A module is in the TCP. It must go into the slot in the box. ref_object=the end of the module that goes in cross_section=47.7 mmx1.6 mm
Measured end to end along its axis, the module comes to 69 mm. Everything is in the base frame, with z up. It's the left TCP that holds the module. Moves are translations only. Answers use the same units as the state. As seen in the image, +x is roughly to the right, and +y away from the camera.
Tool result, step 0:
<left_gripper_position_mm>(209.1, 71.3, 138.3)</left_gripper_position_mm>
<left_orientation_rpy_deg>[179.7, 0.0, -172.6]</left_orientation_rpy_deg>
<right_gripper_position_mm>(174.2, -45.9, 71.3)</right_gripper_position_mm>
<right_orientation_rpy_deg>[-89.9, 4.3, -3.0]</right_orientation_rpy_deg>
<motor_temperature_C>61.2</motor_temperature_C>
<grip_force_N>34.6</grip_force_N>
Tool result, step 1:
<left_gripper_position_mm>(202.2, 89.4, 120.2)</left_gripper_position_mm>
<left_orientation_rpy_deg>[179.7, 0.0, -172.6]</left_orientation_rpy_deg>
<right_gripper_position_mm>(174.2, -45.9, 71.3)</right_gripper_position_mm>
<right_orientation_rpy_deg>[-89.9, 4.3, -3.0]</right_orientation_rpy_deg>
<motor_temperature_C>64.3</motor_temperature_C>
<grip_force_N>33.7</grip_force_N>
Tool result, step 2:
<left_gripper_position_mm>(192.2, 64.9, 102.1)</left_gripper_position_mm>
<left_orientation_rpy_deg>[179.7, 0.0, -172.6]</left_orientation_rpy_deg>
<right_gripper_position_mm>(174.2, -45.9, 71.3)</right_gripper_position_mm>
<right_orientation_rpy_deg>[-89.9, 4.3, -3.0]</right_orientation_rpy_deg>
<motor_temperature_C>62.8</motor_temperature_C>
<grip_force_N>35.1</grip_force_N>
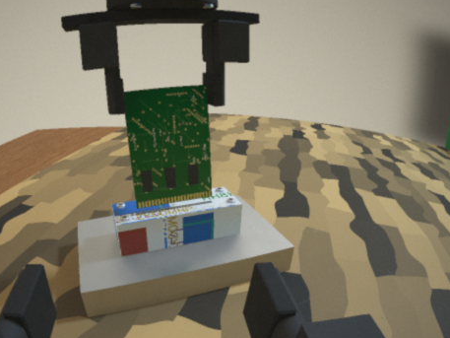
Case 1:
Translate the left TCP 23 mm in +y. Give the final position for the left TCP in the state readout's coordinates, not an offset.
(192.2, 87.9, 102.1)

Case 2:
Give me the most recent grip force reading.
35.1 N

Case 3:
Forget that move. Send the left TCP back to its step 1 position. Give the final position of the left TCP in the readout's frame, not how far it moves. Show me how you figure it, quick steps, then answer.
Now at (192.2, 64.9, 102.1)
Move by (10.0, 24.5, 18.1)
x: 192.2 + 10.0 = 202.2
y: 64.9 + 24.5 = 89.4
z: 102.1 + 18.1 = 120.2
Final answer: (202.2, 89.4, 120.2)
